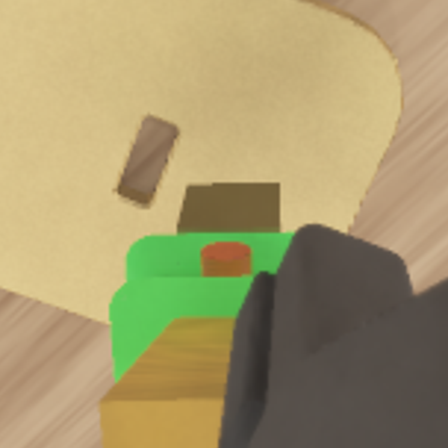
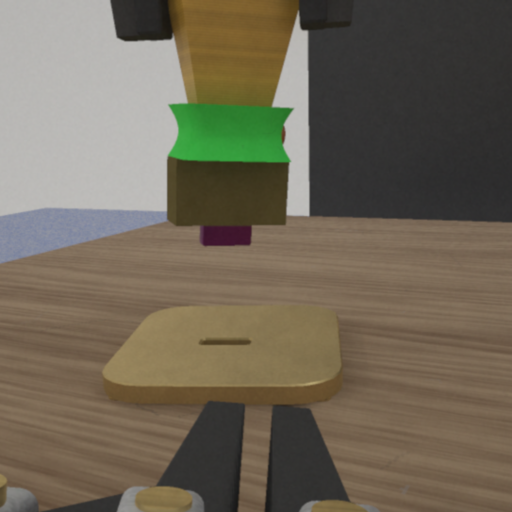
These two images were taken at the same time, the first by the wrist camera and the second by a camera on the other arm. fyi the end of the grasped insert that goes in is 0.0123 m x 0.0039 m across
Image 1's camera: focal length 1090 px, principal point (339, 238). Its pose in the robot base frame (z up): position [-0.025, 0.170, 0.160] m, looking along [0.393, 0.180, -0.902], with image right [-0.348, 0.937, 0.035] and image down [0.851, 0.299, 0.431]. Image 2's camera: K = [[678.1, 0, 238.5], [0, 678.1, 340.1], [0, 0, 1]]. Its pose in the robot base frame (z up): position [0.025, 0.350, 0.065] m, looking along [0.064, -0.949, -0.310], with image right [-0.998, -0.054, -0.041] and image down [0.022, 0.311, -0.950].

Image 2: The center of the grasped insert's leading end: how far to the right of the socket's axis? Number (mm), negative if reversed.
1.1
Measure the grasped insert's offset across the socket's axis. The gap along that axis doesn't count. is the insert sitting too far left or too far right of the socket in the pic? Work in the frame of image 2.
too far right
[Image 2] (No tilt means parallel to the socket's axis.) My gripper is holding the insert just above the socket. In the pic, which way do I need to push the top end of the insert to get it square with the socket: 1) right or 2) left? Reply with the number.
2
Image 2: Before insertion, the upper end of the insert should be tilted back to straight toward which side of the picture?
Left
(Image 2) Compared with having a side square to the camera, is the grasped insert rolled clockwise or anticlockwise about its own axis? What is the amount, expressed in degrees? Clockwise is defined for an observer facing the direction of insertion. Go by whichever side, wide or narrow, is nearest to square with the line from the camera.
16° anticlockwise
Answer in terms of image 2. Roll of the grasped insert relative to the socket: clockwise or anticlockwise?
Anticlockwise
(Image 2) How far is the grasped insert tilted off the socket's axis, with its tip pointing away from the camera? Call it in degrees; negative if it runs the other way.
0
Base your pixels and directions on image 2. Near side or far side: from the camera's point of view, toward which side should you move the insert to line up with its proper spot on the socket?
Far side
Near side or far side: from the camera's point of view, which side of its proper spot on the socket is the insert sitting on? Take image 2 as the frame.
Near side
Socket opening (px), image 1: (146, 162)
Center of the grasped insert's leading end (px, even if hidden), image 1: (238, 270)
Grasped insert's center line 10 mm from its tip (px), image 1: (235, 302)
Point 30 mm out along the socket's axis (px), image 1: (117, 250)
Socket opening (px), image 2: (225, 341)
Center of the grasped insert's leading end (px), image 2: (225, 244)
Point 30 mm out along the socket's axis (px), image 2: (220, 235)
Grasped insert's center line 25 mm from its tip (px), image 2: (228, 139)
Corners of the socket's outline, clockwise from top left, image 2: (202, 338), (251, 338), (249, 344), (199, 344)
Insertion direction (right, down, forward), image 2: [0.04, 0.95, 0.31]
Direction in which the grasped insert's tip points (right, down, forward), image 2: [-0.04, 0.95, 0.30]
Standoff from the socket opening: 30.1 mm
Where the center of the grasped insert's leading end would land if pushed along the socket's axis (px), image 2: (230, 359)
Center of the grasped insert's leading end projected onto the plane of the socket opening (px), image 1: (248, 180)
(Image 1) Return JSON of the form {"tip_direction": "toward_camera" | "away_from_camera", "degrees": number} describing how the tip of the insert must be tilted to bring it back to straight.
{"tip_direction": "toward_camera", "degrees": 4}
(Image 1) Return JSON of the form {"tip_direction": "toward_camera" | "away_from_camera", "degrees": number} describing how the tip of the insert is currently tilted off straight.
{"tip_direction": "away_from_camera", "degrees": 4}
